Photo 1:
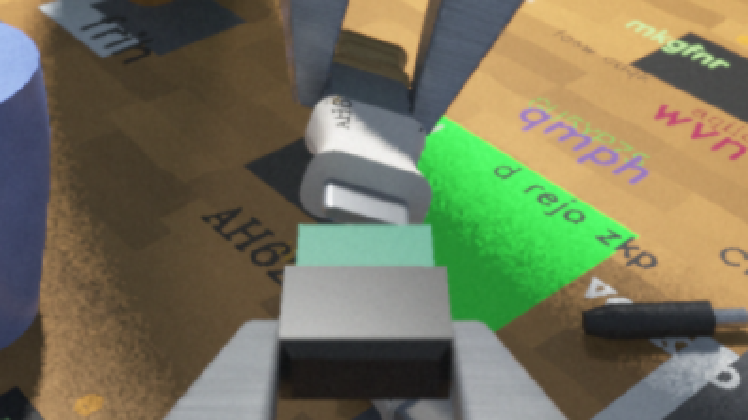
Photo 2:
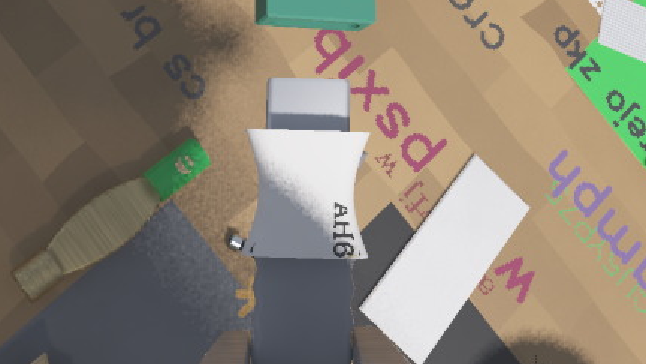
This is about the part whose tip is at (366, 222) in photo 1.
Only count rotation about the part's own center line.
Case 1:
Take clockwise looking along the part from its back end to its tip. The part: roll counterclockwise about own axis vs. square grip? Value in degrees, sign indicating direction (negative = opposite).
0
